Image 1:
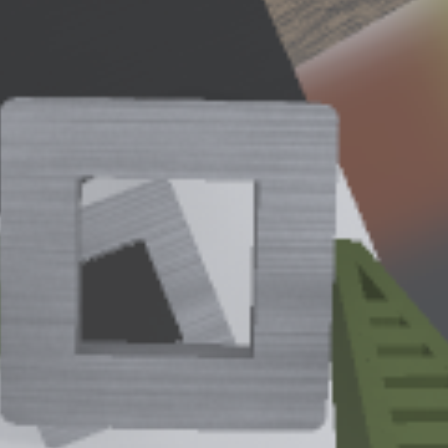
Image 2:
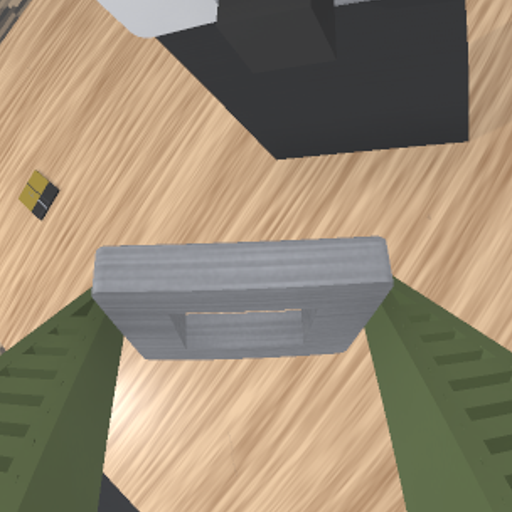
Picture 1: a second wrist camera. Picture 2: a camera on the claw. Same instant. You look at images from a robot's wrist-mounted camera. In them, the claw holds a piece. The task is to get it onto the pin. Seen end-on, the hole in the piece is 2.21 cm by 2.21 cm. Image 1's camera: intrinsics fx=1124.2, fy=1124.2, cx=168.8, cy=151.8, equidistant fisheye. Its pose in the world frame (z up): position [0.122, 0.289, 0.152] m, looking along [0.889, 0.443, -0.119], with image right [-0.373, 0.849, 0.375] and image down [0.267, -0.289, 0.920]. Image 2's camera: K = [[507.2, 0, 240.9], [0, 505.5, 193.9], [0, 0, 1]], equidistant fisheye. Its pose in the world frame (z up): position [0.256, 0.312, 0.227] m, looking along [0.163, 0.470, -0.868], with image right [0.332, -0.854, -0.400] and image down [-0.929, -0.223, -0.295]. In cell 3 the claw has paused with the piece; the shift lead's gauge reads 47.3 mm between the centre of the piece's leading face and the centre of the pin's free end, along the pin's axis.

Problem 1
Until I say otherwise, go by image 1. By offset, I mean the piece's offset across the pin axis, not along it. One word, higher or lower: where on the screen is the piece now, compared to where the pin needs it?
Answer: higher
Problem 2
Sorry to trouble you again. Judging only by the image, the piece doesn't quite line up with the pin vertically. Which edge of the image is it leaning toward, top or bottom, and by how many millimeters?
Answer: Top, 5.1 mm
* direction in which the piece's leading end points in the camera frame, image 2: [-0.03, -0.85, 0.52]
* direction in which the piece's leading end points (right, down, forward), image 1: [0.00, -0.07, 1.00]
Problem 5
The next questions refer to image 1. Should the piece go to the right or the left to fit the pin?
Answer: It should go to the left.
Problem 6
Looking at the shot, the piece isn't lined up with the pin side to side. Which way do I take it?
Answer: Left
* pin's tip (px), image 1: (113, 309)
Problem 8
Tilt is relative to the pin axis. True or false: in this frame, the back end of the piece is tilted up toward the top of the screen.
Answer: False
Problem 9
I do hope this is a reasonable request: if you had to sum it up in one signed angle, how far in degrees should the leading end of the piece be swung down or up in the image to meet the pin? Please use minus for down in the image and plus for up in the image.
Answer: -14°
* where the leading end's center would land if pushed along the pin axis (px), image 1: (141, 279)
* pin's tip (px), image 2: (279, 43)
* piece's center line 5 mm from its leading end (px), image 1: (166, 266)
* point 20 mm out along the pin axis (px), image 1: (119, 305)
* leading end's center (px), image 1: (166, 259)
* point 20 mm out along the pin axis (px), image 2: (276, 136)
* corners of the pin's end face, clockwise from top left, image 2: (215, 26), (310, 6), (336, 60), (253, 73)
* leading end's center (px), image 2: (242, 293)
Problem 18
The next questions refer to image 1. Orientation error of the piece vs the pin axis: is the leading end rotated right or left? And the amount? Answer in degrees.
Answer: right, 5 deg
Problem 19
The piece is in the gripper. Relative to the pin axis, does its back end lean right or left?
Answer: left
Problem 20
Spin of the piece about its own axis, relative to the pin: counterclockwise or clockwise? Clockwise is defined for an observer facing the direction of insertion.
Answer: clockwise
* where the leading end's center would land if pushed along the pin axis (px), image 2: (255, 56)
